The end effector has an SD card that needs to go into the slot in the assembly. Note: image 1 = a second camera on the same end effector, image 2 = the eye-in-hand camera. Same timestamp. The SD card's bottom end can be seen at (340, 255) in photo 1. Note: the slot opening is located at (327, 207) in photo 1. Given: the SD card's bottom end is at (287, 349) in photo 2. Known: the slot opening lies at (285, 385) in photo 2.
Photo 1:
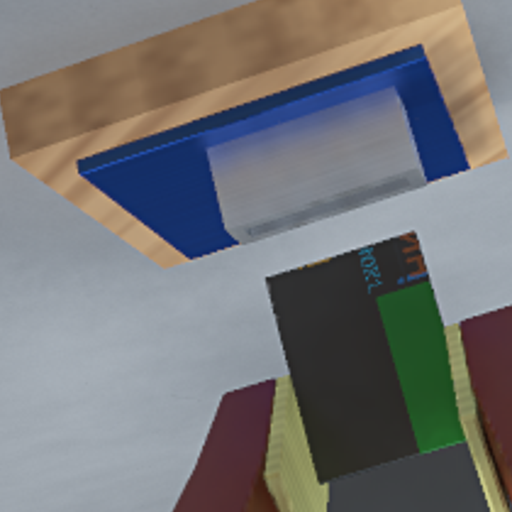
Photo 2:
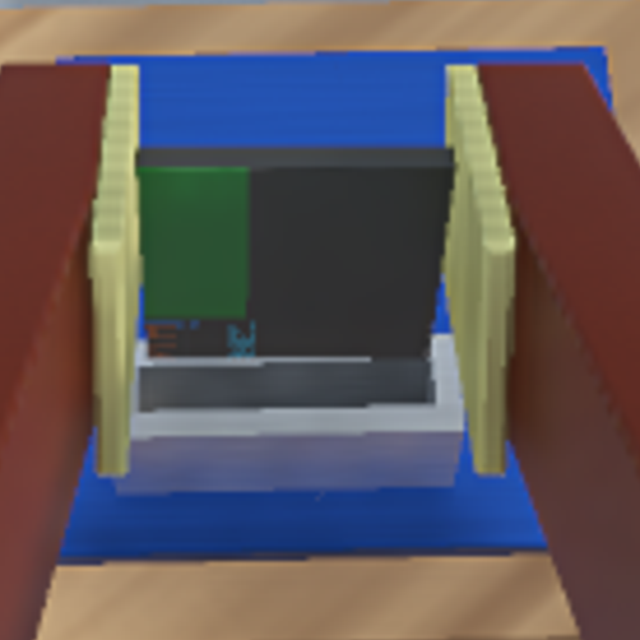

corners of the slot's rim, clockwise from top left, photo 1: (244, 229), (406, 176), (410, 185), (252, 237)
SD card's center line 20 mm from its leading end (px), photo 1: (375, 382)
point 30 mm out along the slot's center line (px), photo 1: (377, 394)
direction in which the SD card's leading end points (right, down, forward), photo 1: [-0.26, -0.93, 0.27]
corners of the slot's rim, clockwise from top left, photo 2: (136, 365), (433, 359), (436, 405), (136, 411)
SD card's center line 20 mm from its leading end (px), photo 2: (292, 234)
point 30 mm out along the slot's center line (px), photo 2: (294, 236)
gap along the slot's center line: 8 mm
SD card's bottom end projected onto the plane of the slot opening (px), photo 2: (285, 385)
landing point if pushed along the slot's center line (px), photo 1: (327, 207)

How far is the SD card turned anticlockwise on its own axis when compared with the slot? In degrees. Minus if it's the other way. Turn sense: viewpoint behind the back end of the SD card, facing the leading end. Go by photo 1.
-1

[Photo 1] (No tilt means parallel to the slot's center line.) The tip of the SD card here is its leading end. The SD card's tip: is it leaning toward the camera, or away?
toward

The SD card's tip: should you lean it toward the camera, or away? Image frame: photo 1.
away

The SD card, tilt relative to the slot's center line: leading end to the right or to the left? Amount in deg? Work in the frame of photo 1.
1 degree left

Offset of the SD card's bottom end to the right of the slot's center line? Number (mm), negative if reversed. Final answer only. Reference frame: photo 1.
0
